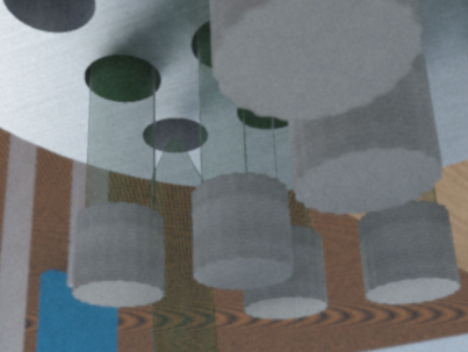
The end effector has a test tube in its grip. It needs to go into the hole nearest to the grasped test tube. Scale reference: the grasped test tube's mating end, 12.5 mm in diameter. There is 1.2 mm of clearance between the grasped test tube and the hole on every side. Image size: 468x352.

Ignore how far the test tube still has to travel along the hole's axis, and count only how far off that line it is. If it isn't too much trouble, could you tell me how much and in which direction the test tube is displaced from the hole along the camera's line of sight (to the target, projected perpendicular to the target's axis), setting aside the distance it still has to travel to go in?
3.3 mm toward the camera

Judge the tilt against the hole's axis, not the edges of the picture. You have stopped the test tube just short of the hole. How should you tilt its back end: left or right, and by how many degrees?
Left, 2°
